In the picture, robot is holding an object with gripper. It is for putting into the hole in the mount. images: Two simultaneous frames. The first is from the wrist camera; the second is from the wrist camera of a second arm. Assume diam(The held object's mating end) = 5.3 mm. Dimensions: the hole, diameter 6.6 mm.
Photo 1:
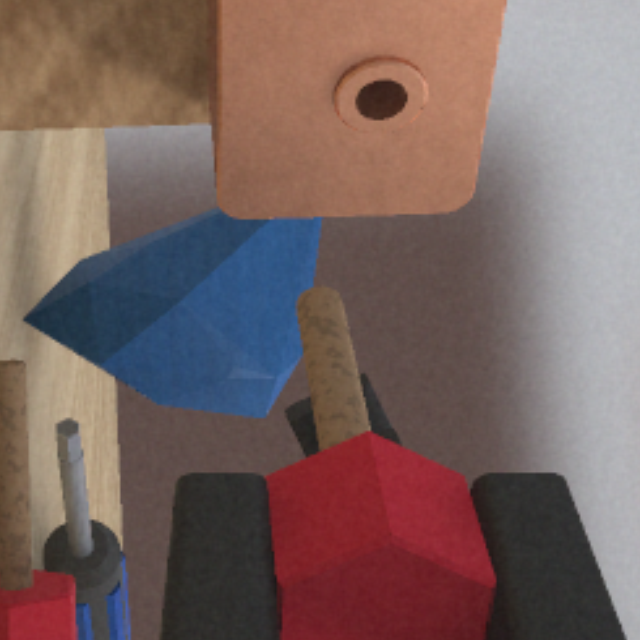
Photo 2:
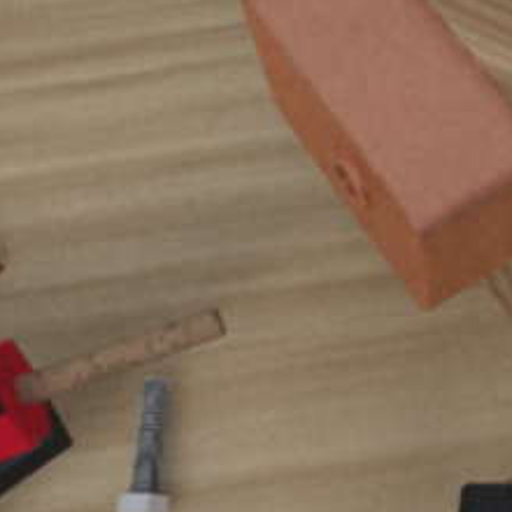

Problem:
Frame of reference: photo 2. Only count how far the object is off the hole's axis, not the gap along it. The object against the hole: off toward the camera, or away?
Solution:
away
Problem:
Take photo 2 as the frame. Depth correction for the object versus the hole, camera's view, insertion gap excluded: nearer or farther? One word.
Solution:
nearer
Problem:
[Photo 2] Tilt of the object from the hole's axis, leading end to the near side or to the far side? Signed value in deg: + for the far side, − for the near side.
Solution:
-7
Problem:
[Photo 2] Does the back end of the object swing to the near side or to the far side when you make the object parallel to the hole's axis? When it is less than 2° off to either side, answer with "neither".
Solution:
Near side
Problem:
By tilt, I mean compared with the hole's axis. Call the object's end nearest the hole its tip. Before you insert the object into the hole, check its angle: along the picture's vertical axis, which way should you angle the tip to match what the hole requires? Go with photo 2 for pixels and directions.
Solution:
Up
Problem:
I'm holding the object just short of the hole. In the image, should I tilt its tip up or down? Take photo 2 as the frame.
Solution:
Up
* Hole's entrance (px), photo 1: (381, 100)
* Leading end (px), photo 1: (318, 304)
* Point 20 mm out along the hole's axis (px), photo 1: (406, 207)
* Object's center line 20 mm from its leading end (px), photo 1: (340, 415)
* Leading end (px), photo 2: (220, 320)
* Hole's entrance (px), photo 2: (345, 181)
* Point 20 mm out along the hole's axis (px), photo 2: (242, 240)
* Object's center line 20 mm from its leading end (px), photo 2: (107, 361)
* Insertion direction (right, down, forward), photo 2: [0.83, -0.52, 0.21]
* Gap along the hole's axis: 30 mm
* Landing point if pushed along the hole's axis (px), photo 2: (368, 232)
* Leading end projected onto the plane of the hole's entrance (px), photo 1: (292, 134)
